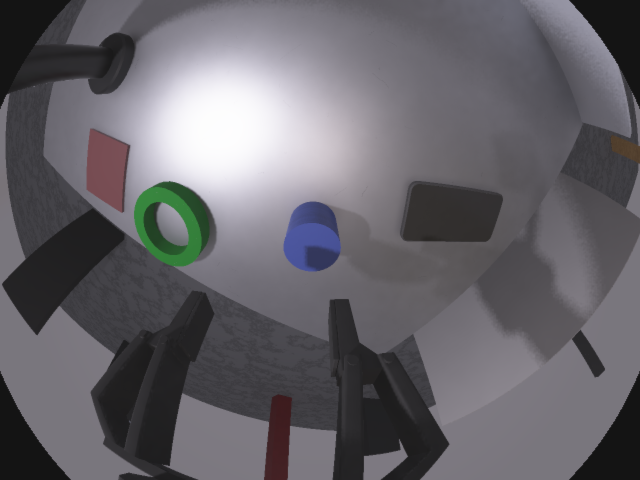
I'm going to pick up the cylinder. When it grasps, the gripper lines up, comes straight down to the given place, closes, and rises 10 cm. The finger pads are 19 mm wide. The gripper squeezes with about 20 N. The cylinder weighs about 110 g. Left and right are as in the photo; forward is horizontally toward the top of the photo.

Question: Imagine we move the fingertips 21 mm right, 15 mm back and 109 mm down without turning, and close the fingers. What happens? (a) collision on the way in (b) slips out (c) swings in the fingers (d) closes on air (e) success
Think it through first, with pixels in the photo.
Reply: Open fingertips: (275, 235) and (344, 236)
Their height above the table: 36 mm
Way in: clear.
The fingers overlap it by 20 mm from their tips.
Width at the pads: 52 mm
Once gripped, the pads press on it head-on.
Weight: about 110 g
Center of mass: (312, 234), 3 mm horizontally from the middle of where it's gripped
The pads can hold that.
Answer: e

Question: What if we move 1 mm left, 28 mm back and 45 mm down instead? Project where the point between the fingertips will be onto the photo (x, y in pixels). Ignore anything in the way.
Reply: (280, 290)

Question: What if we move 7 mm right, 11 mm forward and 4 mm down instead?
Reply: (275, 289)

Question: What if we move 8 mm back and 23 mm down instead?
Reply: (274, 291)

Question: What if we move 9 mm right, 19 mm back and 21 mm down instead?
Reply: (289, 304)
